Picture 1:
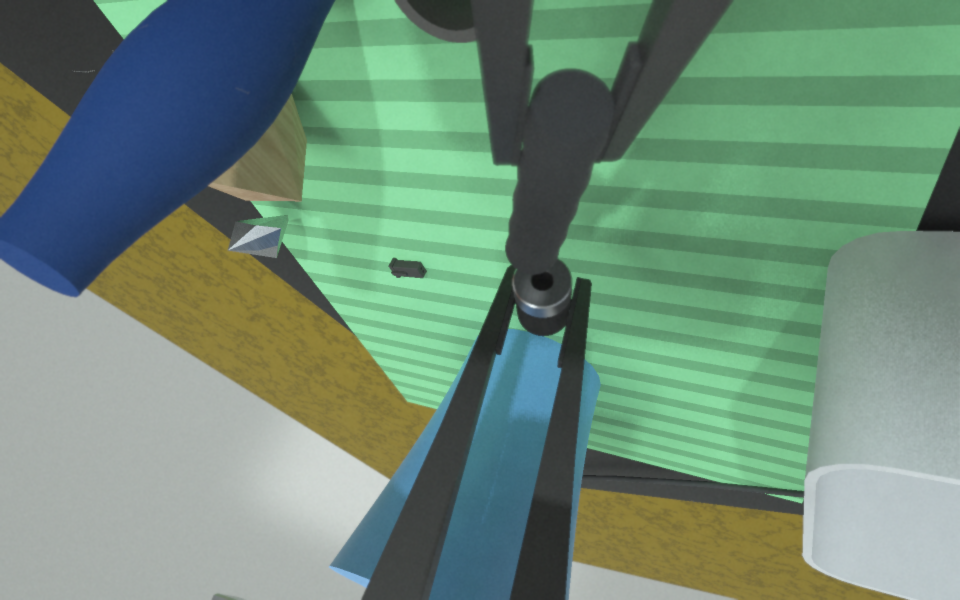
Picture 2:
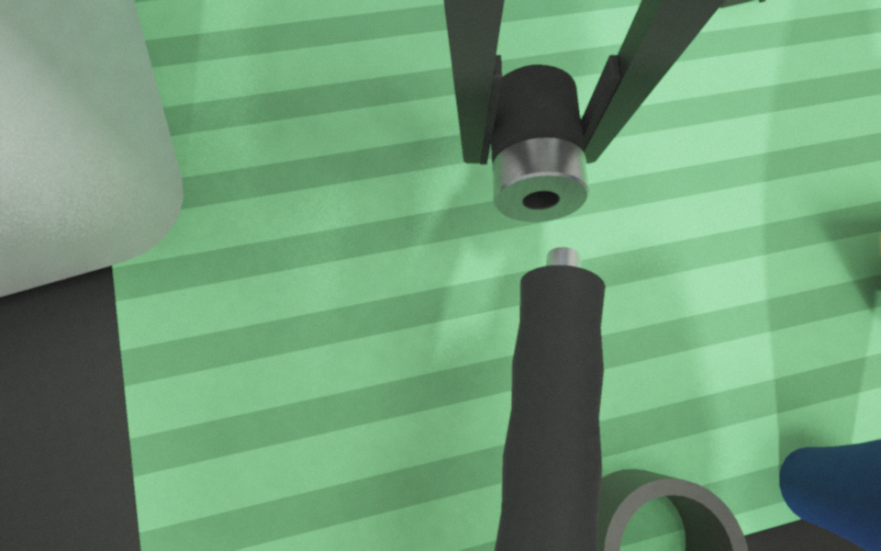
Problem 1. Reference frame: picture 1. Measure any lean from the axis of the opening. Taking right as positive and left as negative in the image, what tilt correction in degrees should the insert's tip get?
7°
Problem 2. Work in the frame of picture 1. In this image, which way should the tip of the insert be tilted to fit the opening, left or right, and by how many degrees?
Right, 7 degrees
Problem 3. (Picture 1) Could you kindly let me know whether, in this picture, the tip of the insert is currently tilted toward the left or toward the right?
The tip is tilted toward the left.
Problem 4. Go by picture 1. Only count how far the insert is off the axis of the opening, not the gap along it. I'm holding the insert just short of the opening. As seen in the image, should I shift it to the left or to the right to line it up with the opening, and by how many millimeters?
To the right, 3 mm
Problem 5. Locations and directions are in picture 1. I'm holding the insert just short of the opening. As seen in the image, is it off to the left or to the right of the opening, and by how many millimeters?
To the left, 3 mm
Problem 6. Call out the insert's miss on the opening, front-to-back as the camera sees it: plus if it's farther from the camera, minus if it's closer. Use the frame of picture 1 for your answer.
+3 mm
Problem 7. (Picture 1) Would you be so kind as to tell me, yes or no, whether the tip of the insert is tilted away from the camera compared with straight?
Yes
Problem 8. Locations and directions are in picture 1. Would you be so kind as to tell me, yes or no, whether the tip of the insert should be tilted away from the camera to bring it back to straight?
No
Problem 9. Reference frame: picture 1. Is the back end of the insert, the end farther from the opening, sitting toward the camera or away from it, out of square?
Toward the camera
